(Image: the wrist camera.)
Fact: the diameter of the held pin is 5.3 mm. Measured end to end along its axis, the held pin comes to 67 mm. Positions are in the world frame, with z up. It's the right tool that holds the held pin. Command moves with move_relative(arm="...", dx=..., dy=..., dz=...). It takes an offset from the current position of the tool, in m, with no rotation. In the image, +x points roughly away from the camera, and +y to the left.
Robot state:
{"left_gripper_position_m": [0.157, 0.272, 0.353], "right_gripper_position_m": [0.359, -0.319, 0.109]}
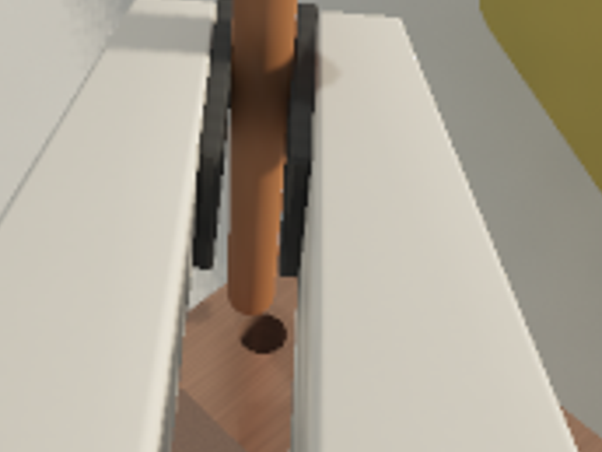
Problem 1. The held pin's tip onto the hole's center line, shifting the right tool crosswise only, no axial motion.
move_relative(arm="right", dx=-0.003, dy=-0.002, dz=0.000)
